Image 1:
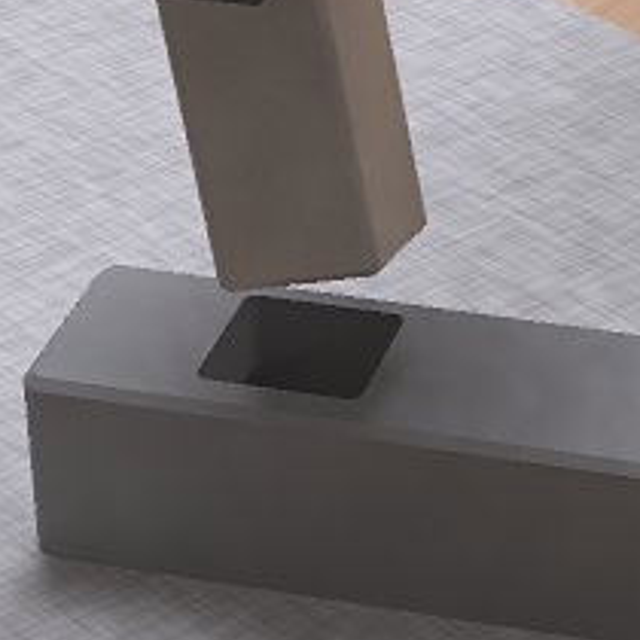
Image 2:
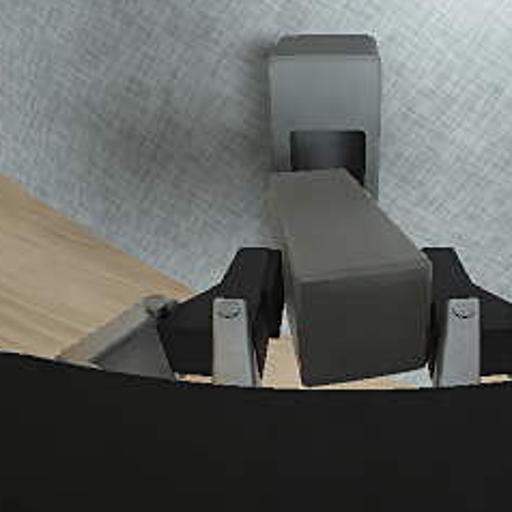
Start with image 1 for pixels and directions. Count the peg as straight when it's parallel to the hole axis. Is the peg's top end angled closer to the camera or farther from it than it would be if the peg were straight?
It's angled farther from the camera.

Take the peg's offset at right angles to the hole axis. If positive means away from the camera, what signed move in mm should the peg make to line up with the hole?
+7.4 mm

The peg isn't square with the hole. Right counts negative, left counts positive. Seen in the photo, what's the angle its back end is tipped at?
9.8°

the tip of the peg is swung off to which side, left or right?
right

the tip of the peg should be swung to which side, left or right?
left

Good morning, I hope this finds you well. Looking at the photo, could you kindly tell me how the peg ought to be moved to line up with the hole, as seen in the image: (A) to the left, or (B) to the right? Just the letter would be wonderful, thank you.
A
